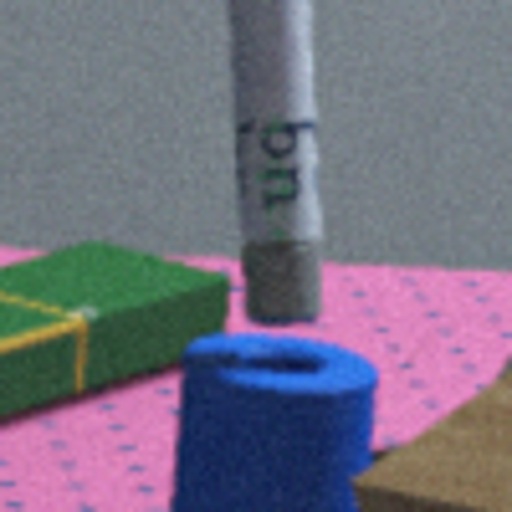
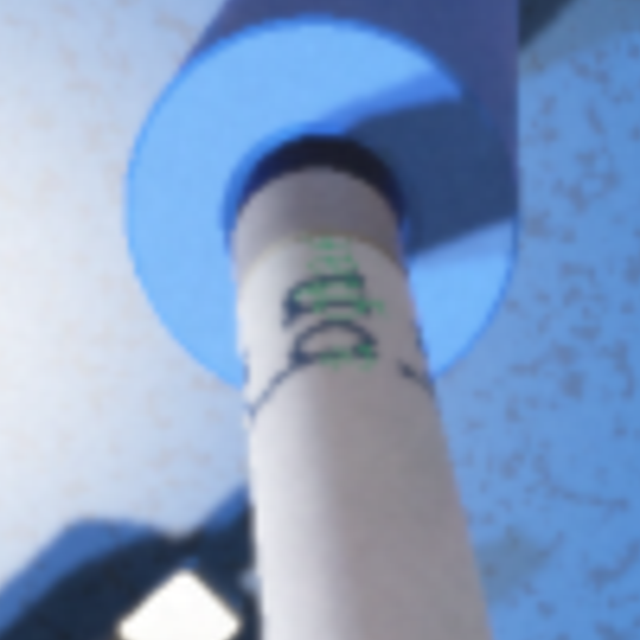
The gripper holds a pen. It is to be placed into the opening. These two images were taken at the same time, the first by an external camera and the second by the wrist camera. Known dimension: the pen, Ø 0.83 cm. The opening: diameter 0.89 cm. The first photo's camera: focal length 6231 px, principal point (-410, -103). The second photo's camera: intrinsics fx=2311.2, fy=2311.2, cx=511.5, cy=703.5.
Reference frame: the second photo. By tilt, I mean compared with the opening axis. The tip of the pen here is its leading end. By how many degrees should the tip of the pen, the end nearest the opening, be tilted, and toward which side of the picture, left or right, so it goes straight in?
8° to the right
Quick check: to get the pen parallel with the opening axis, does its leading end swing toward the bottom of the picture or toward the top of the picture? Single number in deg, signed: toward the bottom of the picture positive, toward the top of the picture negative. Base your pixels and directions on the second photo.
+9
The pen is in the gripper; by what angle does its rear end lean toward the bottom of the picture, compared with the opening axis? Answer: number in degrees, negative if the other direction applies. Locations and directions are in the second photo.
+9
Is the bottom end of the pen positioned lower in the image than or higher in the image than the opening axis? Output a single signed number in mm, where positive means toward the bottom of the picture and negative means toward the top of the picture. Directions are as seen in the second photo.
0
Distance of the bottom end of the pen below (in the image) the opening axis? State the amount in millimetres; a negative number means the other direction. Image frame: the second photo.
0
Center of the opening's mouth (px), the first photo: (280, 359)
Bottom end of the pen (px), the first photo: (284, 323)
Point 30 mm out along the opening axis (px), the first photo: (306, 81)
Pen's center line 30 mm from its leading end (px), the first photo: (269, 37)
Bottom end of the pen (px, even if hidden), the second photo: (315, 241)
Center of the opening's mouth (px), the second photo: (321, 222)
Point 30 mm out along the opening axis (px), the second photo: (266, 410)
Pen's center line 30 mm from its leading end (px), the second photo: (365, 552)
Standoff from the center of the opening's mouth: 4 mm
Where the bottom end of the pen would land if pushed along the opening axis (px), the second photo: (321, 221)
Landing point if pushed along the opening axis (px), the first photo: (281, 360)
